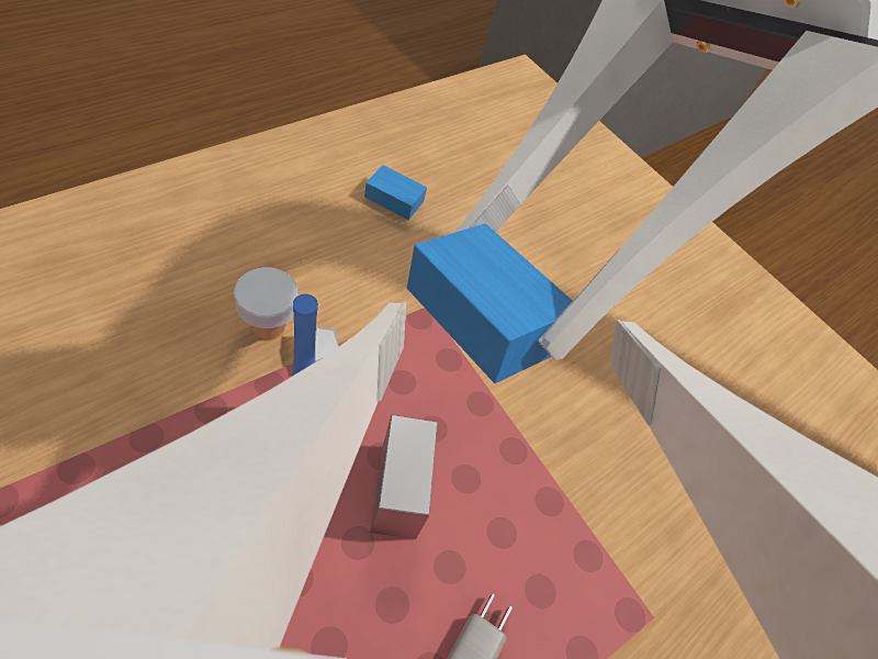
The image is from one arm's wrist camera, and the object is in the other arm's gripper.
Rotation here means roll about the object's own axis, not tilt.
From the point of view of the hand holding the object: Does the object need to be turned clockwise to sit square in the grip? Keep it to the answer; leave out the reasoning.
yes
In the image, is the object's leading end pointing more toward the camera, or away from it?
toward
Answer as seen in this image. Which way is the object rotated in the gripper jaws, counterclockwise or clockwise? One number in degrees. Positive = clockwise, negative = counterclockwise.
9
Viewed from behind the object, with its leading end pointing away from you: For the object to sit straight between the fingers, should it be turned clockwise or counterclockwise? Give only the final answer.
clockwise
